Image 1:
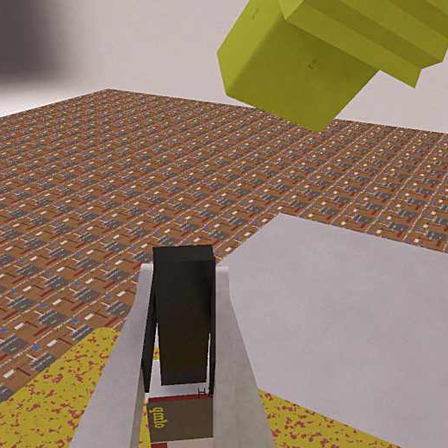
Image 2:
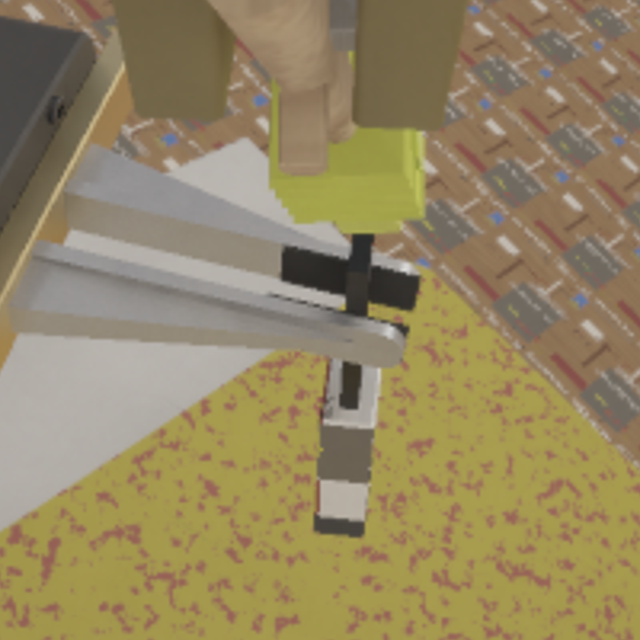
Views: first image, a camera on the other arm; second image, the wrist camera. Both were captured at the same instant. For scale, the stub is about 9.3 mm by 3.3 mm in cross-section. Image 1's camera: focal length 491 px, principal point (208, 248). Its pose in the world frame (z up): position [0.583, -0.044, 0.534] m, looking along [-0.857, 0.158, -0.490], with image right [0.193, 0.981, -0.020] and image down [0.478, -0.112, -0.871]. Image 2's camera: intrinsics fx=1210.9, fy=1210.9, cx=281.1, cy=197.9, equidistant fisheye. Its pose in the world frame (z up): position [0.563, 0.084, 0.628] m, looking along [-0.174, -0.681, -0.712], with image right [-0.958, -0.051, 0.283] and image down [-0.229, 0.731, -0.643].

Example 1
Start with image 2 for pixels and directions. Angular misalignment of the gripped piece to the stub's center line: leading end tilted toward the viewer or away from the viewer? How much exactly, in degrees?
Away, 27.1°
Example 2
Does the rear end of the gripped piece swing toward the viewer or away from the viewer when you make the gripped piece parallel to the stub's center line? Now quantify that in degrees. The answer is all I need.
Away, 27.1°
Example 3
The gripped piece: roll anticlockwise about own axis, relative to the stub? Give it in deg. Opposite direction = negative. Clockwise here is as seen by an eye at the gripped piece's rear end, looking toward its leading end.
4.1
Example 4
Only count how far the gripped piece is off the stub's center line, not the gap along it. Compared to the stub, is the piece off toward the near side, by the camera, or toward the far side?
Toward the near side, 10 mm.
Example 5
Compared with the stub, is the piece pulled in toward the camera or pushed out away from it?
Pulled in
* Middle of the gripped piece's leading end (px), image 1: (268, 94)
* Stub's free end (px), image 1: (183, 253)
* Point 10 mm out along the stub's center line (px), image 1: (183, 203)
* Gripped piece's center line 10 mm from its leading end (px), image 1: (323, 24)
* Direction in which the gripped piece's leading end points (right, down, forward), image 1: [-0.50, 0.54, 0.68]
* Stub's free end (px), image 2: (361, 249)
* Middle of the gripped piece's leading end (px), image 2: (371, 181)
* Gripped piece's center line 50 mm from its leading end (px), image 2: (297, 22)
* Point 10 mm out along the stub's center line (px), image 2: (364, 204)
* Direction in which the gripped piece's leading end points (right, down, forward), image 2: [0.20, 0.28, 0.94]
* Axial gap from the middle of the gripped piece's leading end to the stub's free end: 26 mm
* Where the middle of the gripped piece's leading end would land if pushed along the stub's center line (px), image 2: (362, 303)
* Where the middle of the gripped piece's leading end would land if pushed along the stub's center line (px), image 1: (248, 244)
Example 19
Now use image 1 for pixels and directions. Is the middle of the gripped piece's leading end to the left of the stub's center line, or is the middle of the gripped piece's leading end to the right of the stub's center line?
Right
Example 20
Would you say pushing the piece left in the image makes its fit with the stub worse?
No
